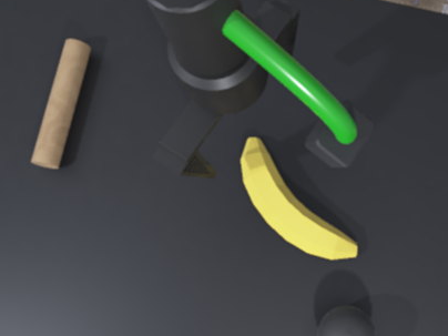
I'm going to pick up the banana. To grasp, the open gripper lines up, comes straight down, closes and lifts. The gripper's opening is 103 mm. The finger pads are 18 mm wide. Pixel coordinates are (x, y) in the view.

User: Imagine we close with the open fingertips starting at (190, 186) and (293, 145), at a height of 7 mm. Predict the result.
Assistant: It's held firmly, and lifts cleanly.
